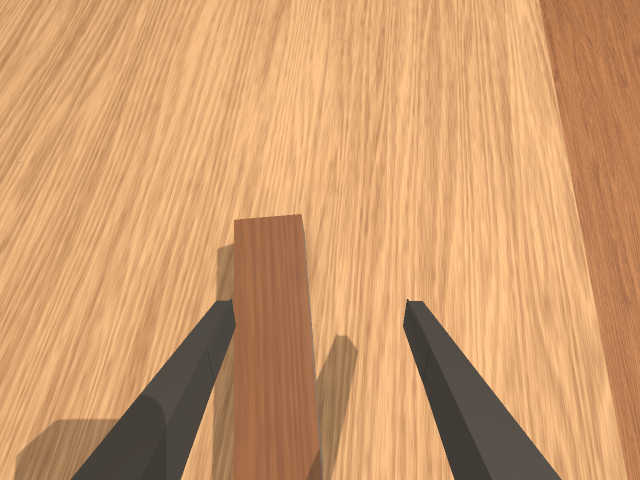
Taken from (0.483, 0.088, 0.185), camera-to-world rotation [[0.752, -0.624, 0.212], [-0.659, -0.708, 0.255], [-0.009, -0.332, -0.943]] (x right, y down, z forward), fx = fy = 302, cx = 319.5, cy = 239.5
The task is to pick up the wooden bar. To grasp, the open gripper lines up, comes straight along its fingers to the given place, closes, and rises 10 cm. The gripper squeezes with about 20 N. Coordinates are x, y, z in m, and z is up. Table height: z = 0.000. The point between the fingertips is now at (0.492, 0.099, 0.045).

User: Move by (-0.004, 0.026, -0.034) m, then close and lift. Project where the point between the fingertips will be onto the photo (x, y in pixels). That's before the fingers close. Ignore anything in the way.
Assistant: (284, 288)

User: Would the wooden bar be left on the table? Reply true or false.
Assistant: false
